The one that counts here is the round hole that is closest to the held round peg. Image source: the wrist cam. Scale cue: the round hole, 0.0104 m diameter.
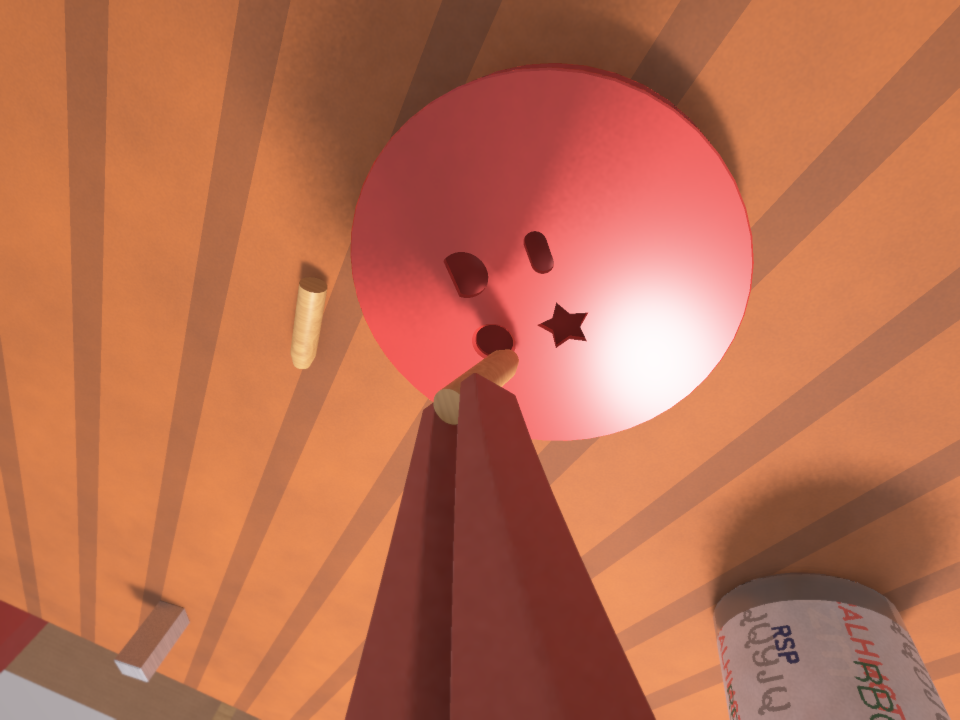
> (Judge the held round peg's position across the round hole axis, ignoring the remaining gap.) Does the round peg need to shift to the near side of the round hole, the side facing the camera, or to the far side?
near
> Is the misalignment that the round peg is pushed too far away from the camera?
Yes
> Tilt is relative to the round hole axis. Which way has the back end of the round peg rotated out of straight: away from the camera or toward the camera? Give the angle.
Toward the camera, 9°
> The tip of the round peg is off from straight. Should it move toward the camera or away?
toward
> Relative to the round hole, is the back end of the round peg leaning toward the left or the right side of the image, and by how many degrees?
Toward the left side, 17 degrees
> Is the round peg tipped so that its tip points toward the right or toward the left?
Its tip points toward the right.
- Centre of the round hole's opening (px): (493, 343)
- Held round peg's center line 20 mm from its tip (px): (475, 386)
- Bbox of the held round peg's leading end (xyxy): [500, 349, 518, 369]
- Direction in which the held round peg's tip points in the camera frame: [0.44, -0.31, 0.84]
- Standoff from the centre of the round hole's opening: 0.37 cm
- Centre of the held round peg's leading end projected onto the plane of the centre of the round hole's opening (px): (511, 351)
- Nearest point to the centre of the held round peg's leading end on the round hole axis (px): (490, 350)
